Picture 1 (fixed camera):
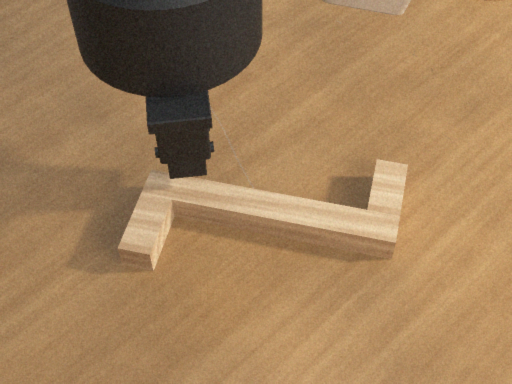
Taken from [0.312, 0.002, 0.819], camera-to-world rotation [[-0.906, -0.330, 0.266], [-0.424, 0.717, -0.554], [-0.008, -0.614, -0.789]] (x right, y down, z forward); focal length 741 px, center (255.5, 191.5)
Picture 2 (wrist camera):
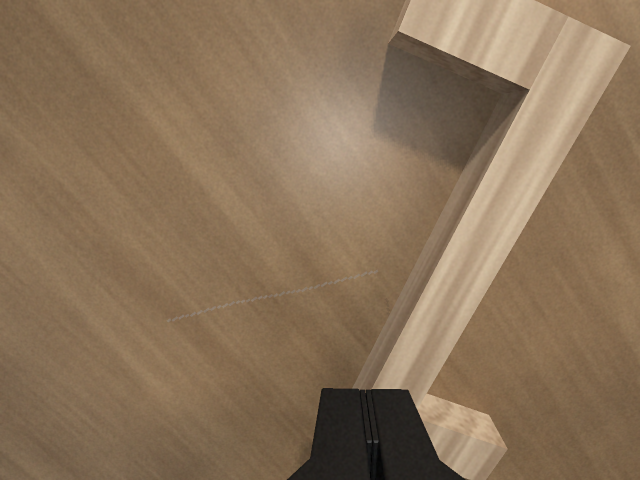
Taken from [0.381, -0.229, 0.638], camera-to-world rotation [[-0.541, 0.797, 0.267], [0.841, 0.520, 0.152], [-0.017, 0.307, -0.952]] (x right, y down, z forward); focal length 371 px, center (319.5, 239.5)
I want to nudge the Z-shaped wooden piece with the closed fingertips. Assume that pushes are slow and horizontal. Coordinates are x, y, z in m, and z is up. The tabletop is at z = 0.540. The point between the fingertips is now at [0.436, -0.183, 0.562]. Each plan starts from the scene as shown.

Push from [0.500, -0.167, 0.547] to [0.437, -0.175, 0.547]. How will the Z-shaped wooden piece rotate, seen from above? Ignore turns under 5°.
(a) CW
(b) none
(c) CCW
b

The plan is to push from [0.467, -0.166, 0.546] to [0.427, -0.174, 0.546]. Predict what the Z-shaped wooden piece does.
It slides along with almost no turn.

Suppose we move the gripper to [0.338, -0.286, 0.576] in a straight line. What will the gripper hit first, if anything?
Nothing
